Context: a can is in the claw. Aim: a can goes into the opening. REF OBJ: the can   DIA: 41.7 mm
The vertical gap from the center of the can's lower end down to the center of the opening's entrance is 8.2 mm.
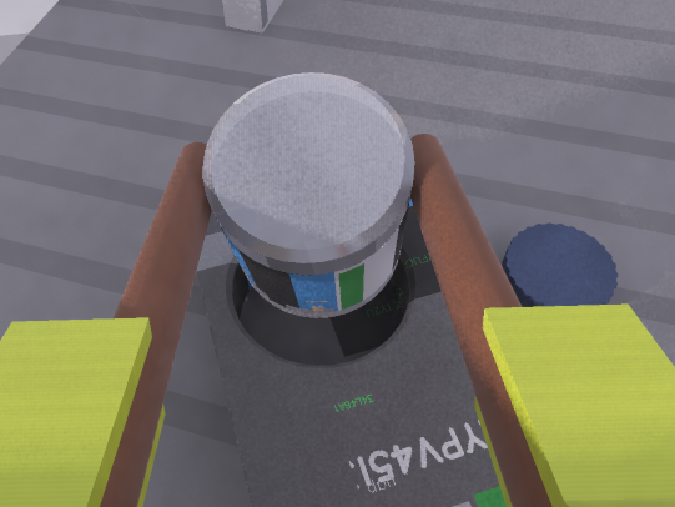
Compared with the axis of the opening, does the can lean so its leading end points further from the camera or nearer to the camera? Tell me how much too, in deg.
16° further

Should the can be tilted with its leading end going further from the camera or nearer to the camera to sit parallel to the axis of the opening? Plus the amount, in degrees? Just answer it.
16° nearer

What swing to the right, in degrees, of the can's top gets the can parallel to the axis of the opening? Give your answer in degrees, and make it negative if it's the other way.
3

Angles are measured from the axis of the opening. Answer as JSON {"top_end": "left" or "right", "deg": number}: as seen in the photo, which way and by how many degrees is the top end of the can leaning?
{"top_end": "left", "deg": 3}

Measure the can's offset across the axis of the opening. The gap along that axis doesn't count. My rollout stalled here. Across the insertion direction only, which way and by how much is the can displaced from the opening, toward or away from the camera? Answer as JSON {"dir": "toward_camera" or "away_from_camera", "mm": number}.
{"dir": "away_from_camera", "mm": 6.9}

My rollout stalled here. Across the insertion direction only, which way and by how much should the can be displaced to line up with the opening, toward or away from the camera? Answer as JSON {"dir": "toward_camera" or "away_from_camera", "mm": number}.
{"dir": "toward_camera", "mm": 6.9}

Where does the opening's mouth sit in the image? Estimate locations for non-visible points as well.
(319, 280)

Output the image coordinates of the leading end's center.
(318, 239)

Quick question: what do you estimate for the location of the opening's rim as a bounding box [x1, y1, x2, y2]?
[231, 210, 410, 362]

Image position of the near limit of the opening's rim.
(321, 362)

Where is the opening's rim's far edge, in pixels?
(318, 210)

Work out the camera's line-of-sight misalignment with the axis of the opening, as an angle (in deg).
33

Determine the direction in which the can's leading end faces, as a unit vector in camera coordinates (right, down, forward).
[0.09, 0.41, 0.91]

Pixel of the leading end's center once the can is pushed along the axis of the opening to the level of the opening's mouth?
(319, 258)

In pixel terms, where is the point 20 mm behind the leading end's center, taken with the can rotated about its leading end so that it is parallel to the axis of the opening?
(317, 189)
